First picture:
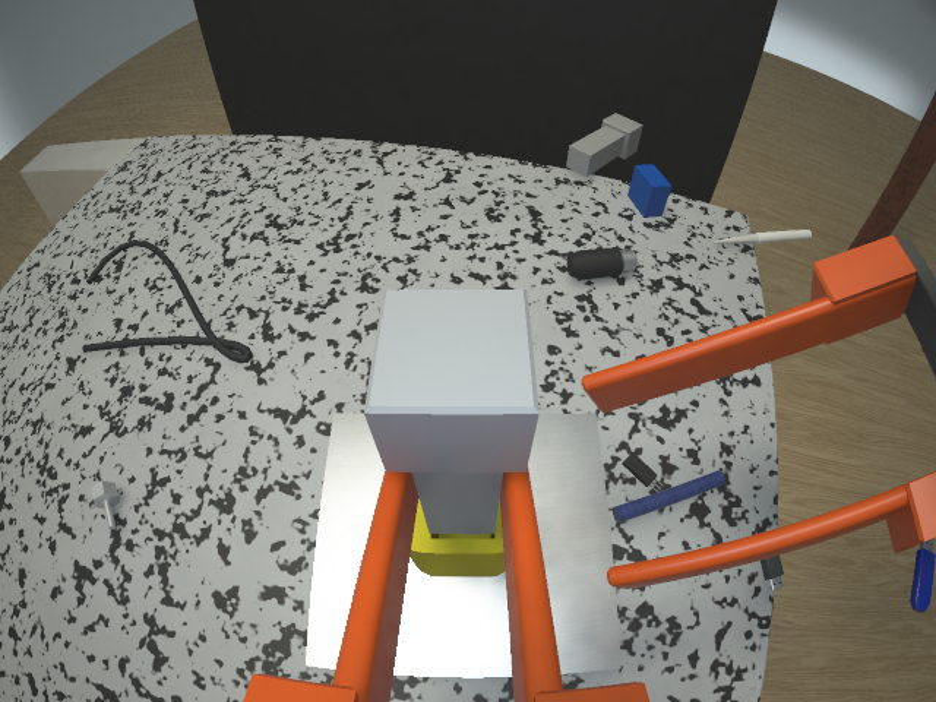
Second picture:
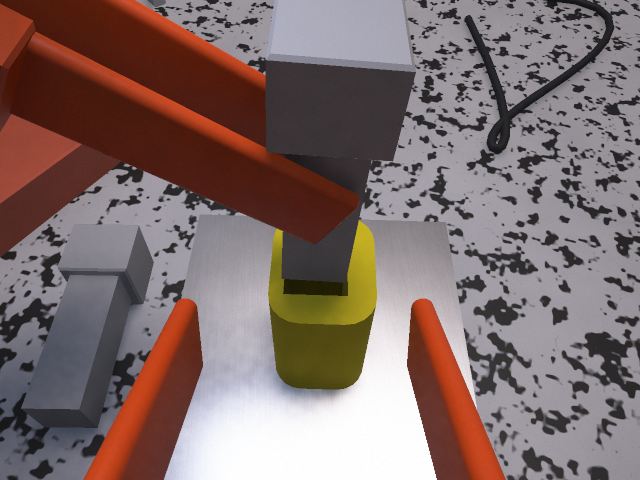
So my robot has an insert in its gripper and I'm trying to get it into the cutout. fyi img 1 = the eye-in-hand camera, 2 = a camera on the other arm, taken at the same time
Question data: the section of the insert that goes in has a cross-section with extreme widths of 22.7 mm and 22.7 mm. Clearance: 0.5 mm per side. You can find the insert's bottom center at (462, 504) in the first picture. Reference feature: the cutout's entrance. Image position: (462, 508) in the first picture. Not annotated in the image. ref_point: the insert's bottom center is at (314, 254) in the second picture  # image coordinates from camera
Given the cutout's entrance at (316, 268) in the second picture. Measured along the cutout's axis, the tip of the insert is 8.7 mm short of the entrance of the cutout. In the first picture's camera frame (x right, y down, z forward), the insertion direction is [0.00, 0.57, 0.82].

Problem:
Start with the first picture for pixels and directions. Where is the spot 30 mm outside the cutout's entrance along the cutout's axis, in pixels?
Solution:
(461, 481)
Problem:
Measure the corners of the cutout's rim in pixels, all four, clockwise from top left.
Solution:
(432, 479), (494, 479), (495, 538), (430, 538)
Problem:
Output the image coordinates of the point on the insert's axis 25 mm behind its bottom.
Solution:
(460, 476)
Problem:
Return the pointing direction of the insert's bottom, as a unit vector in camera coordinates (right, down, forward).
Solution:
[0.00, 0.62, 0.79]
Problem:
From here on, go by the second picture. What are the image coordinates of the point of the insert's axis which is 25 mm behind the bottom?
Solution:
(319, 209)
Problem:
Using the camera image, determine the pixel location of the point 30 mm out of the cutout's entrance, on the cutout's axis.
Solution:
(317, 217)
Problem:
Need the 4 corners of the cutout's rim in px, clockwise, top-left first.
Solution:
(287, 242), (347, 244), (347, 296), (283, 294)
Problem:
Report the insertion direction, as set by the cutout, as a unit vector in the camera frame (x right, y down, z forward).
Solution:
[-0.02, 0.62, 0.79]
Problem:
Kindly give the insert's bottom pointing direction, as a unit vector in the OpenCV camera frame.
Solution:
[-0.07, 0.62, 0.78]
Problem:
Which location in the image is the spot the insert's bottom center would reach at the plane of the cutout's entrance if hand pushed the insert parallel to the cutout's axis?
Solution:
(314, 268)
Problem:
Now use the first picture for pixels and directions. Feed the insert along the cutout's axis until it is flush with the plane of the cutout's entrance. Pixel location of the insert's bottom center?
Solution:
(462, 510)
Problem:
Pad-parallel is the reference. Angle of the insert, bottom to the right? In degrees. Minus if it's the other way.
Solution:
0
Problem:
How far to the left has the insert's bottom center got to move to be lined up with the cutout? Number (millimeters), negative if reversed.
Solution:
-0.1
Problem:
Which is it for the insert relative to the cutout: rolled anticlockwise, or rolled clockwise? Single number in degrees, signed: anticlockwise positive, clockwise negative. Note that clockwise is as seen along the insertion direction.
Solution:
0
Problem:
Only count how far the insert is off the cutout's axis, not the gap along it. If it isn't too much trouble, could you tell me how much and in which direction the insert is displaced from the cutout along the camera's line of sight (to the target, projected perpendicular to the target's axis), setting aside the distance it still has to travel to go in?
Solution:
0.9 mm toward the camera
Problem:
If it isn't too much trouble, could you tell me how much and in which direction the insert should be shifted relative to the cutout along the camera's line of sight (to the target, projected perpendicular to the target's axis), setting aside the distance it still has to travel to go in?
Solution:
0.9 mm away from the camera
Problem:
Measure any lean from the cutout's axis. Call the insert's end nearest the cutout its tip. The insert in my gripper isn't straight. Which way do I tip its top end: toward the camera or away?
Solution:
Toward the camera.
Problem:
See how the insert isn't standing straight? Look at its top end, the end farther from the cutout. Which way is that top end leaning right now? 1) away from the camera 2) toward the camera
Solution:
1
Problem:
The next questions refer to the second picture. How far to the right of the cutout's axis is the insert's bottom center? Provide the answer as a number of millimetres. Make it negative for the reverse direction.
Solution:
-0.9
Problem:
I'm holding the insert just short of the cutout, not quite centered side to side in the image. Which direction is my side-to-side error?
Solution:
Leftward.
